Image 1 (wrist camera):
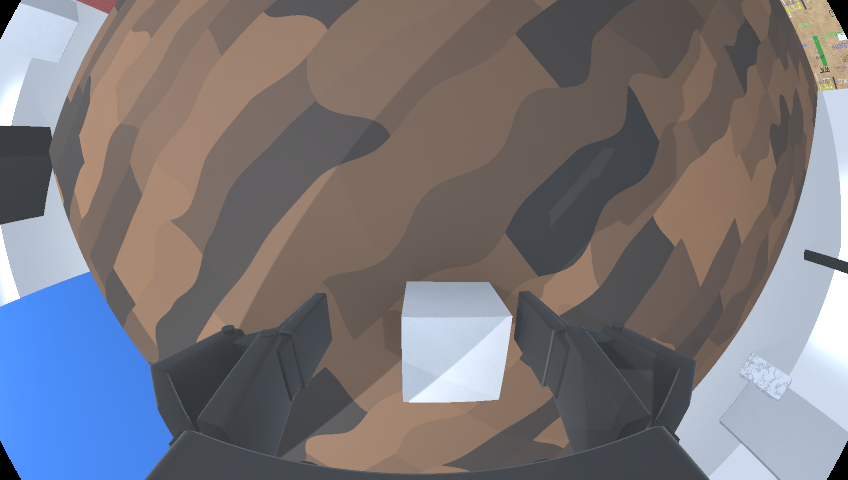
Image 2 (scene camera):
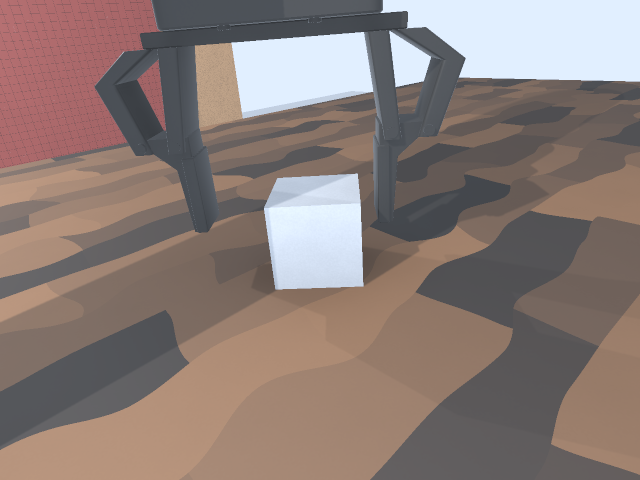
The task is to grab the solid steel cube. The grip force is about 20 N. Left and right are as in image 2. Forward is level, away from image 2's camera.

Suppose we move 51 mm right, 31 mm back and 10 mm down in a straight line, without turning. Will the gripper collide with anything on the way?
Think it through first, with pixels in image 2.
Path of the gripper's tip: (294, 218) to (411, 261)
Height above the table: 21 mm to 11 mm
After 37 mm, a finger hits the solid steel cube at (264, 207).
Answer: Yes.
